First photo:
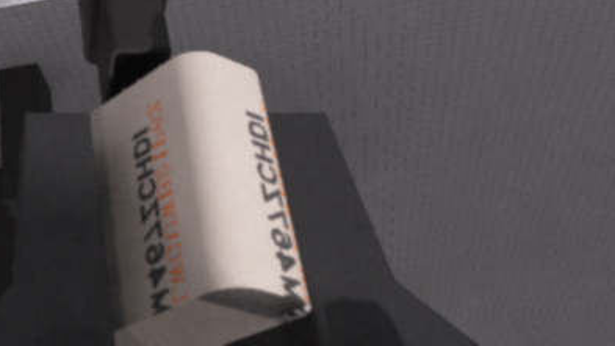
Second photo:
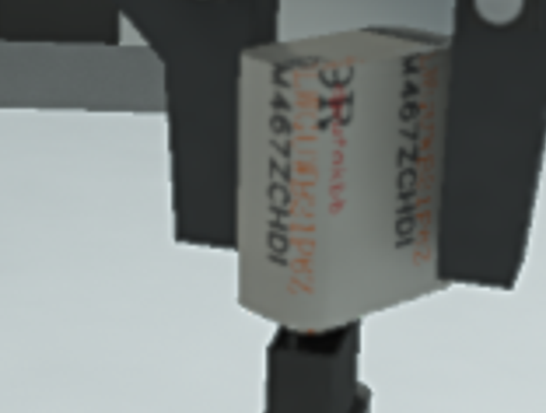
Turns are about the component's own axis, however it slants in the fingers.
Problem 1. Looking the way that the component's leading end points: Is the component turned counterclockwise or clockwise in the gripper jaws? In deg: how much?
Clockwise, 31°
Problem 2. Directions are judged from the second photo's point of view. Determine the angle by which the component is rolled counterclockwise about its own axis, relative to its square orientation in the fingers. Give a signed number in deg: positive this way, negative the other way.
-31
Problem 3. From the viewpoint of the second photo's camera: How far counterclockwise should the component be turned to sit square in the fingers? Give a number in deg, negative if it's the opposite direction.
31
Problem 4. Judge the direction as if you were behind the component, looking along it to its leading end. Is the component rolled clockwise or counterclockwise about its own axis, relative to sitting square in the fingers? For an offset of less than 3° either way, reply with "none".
Clockwise
